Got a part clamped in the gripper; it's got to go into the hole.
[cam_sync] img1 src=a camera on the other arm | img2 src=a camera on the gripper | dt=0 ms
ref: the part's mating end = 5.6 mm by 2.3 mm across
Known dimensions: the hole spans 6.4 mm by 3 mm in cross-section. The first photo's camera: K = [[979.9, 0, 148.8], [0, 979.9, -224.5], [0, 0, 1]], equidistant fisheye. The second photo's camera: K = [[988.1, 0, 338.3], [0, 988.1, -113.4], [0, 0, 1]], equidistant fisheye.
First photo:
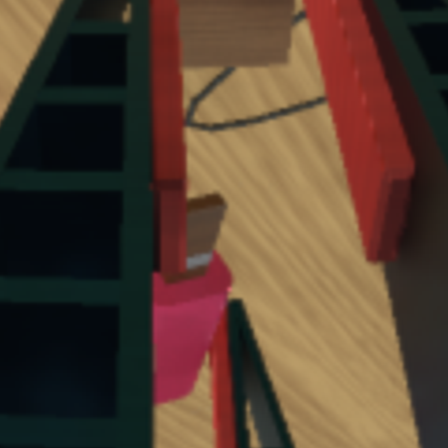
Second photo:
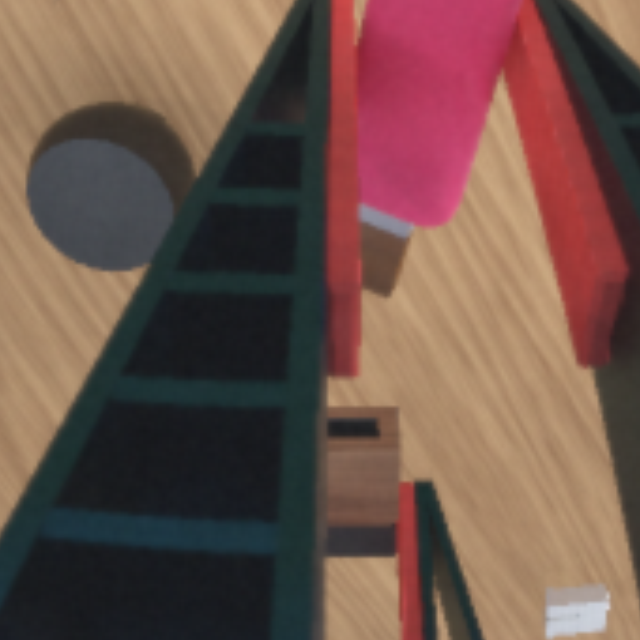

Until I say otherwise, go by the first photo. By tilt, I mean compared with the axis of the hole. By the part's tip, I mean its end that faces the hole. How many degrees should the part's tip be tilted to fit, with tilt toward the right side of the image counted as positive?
-10°

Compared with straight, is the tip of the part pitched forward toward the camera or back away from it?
The tip is pitched back away from the camera.

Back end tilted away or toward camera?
toward

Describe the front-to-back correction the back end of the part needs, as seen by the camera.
Leaning away from the camera

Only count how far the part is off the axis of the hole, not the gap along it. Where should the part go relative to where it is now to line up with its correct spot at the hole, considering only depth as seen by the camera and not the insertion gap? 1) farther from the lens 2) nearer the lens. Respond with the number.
1

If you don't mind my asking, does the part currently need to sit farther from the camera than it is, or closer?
farther

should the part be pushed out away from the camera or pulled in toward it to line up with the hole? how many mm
pushed out away from the camera, 2 mm

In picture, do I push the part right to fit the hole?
Yes
